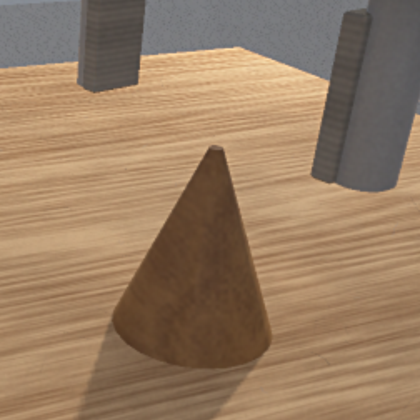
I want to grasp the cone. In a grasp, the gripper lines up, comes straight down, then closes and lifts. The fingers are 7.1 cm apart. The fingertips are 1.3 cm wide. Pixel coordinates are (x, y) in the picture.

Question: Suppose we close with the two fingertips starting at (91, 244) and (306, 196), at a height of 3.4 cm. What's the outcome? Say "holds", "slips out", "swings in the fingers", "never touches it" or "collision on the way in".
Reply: holds
